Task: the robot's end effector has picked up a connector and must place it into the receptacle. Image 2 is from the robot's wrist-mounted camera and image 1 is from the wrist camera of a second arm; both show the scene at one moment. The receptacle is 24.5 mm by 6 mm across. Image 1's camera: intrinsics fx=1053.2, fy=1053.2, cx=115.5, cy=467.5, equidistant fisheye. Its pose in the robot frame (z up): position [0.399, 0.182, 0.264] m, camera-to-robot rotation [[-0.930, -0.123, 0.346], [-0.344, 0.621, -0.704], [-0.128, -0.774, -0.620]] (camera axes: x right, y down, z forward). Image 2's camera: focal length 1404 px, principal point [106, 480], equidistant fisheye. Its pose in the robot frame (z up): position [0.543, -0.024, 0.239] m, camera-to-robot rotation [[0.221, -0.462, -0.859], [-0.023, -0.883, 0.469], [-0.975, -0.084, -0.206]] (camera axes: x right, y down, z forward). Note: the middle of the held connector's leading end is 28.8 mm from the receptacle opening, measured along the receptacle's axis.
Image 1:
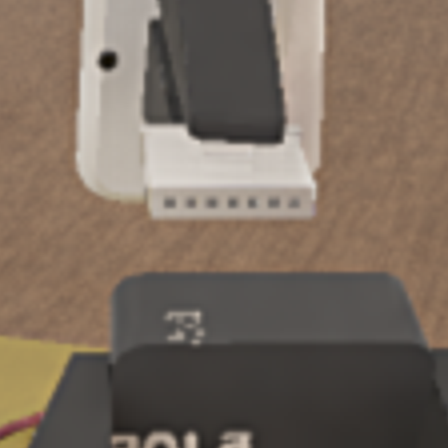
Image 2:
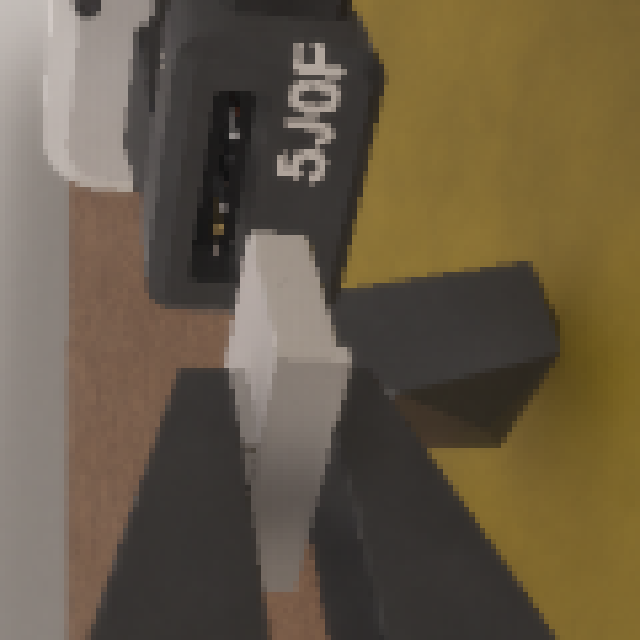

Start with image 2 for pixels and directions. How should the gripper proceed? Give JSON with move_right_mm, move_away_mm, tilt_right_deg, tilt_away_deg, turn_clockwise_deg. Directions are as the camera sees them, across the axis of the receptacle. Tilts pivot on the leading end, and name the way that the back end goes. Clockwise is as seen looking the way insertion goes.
{"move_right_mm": -0.2, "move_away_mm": -0.1, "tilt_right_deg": 0, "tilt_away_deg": 0, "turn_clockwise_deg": 0}

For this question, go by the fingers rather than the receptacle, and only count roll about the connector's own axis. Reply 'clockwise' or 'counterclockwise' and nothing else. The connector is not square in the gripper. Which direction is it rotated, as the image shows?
clockwise

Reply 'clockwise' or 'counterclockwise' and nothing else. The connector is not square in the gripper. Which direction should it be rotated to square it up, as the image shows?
counterclockwise

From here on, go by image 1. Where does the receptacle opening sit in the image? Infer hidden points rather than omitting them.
[257, 314]

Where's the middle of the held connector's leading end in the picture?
[233, 202]

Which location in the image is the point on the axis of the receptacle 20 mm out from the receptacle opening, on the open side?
[239, 231]

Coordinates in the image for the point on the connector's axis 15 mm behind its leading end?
[222, 157]

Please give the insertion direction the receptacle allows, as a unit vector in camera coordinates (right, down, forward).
[0.01, 0.68, -0.73]

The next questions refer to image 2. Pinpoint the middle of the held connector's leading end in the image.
[258, 340]

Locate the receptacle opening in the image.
[227, 190]

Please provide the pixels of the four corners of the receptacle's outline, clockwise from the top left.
[215, 89], [270, 93], [238, 284], [187, 280]

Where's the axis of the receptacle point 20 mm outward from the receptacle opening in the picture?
[246, 289]

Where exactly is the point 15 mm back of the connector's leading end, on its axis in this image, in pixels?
[278, 442]

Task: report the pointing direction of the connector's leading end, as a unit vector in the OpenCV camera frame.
[-0.03, -0.66, 0.75]

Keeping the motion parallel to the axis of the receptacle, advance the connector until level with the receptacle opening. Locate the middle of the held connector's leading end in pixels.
[229, 190]

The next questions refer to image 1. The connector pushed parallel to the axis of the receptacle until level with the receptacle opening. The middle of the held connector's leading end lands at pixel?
[257, 315]

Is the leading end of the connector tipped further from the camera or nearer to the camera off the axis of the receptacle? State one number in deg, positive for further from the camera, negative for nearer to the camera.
-1
